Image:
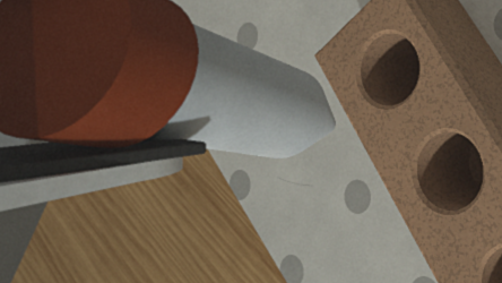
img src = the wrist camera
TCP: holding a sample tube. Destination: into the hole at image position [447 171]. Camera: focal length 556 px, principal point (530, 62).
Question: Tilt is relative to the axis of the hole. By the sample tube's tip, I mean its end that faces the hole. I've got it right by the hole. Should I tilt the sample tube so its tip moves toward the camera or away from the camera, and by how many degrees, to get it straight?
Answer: Tip toward the camera, 15°

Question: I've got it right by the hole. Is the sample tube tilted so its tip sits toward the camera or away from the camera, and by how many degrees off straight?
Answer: Tip away from the camera, 15°

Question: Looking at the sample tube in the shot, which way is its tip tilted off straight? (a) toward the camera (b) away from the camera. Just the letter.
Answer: b

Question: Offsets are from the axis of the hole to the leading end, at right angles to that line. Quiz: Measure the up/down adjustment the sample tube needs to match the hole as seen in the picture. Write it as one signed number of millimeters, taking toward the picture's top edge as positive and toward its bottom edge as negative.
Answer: -15.1 mm

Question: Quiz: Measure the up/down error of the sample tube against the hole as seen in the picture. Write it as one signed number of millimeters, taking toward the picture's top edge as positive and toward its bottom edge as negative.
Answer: +15.1 mm

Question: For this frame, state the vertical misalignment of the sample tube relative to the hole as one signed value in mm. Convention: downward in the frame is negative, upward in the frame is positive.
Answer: +15.1 mm

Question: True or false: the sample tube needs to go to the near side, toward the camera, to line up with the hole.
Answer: True

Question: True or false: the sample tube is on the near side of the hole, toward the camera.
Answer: False

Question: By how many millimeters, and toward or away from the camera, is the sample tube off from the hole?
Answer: 16.0 mm away from the camera.

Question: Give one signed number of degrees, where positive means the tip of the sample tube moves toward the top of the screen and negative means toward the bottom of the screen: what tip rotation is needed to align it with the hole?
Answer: 8

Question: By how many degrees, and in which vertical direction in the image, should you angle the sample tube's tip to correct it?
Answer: 8° up
